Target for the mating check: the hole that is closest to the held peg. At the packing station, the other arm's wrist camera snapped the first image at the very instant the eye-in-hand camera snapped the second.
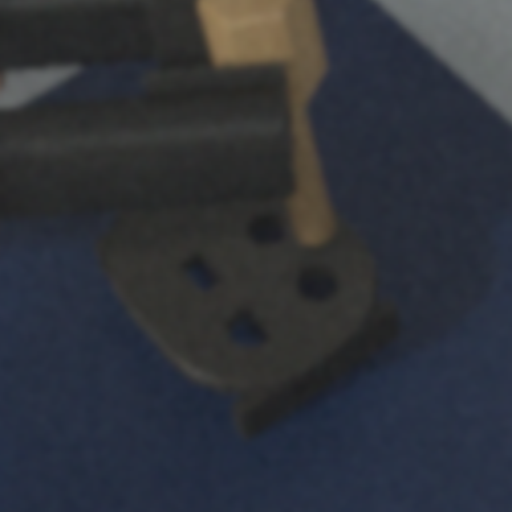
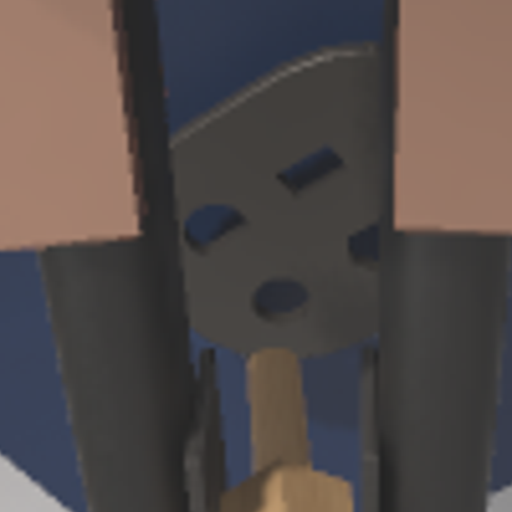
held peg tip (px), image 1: (314, 229)
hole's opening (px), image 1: (318, 282)
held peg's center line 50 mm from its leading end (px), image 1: (258, 15)
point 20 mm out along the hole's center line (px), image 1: (308, 213)
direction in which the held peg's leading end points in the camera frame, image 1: [0.08, 0.64, 0.76]
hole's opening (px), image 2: (281, 301)
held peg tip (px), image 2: (273, 368)
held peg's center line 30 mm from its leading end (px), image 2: (284, 488)
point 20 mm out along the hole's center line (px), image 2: (278, 377)
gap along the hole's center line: 1.65 cm
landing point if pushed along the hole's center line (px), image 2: (276, 306)
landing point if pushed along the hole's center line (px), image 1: (322, 285)

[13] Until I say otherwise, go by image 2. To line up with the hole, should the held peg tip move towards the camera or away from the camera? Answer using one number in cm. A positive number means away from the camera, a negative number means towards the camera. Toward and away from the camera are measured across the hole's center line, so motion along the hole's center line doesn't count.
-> -0.09

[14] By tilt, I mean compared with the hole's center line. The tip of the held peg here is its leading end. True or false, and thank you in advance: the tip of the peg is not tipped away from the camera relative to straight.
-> False

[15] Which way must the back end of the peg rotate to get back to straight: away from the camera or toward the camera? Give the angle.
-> Away from the camera, 5.4°

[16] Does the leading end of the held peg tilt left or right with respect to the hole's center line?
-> left

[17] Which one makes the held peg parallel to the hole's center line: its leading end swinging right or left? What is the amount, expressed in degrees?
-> right, 3.5 degrees
